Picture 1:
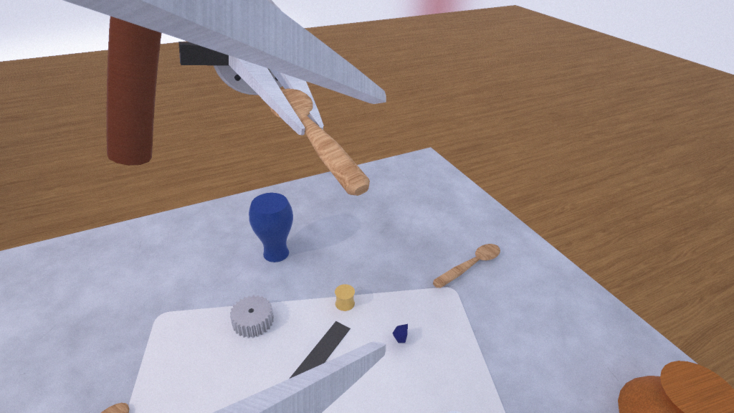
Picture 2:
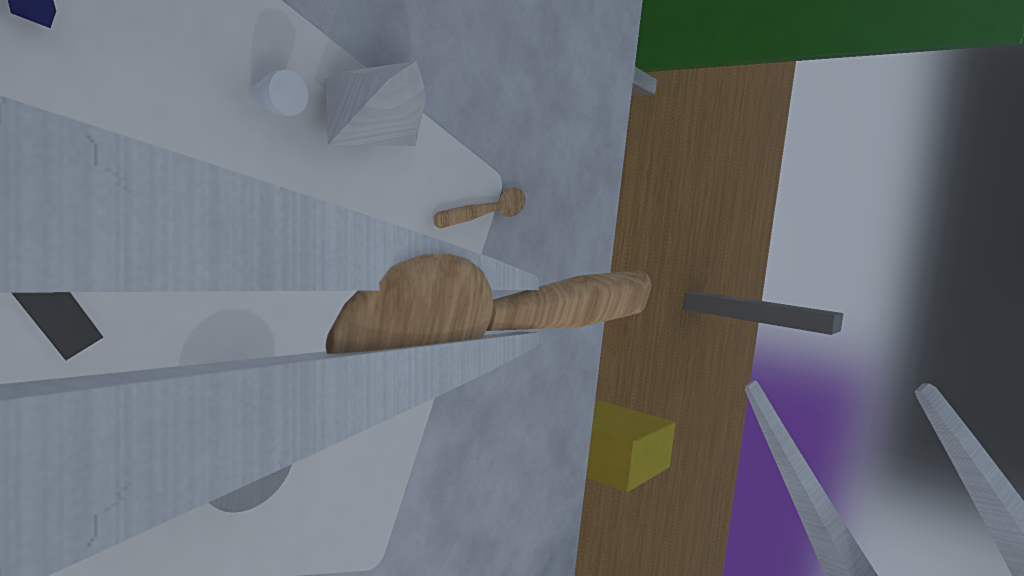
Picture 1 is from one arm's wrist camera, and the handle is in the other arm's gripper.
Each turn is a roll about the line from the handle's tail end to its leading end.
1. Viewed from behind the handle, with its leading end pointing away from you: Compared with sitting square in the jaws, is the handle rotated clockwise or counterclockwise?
Clockwise

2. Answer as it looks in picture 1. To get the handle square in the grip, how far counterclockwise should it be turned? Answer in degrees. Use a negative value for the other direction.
-20

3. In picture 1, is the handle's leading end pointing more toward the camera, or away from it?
Toward

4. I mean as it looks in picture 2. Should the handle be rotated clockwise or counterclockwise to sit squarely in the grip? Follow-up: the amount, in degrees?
Counterclockwise, 20°

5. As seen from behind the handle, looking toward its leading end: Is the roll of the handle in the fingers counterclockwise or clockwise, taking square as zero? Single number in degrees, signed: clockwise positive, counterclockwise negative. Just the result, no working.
20
